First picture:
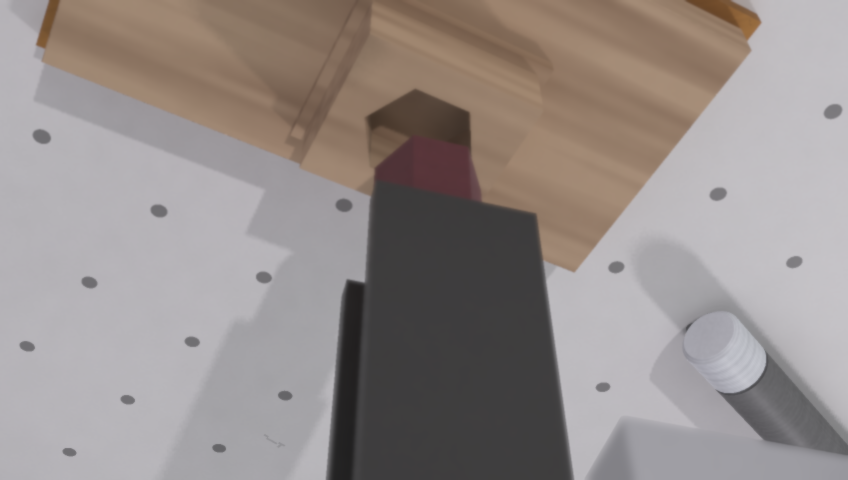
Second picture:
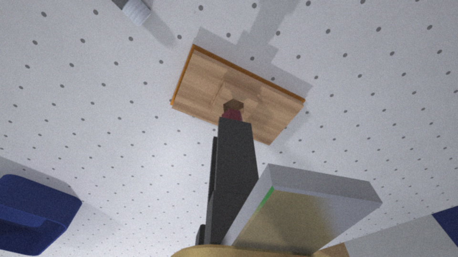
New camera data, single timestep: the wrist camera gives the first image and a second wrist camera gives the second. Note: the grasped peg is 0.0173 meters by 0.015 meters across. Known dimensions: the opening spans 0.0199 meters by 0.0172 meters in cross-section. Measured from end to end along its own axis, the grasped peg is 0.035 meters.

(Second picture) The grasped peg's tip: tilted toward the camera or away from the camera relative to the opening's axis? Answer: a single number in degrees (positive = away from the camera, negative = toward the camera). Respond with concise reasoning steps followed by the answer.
If it were straight, the grasped peg would be seen about 36° from end-on
It's seen about 36° from end-on
Its tail end leans 36 - 36 = 0°
Answer: 0

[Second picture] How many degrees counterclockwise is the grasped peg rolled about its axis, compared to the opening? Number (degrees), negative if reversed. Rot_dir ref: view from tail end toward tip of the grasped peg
12

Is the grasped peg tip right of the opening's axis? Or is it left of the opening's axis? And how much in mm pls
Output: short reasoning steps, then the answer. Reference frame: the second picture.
Tip at (232, 117), opening at (233, 108)
Gap along the axis ≈ 11.3 mm
Pushed straight in, it lands at (231, 109)
Its miss has a component of 1.8 px left
Scale that way ≈ 1.19 px/mm
Offset = 1.8 / 1.19 = 1.5 mm
Answer: left, 1.5 mm
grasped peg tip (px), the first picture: (428, 179)
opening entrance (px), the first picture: (418, 140)
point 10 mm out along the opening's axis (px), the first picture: (418, 175)
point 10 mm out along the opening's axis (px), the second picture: (234, 115)
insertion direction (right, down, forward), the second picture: [0.00, -0.64, 0.77]
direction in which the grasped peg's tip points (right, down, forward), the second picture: [0.00, -0.64, 0.77]
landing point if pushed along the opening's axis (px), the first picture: (427, 138)

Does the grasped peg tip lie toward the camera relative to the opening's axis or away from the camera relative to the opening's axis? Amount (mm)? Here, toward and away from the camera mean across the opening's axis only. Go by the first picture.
toward, 0.3 mm
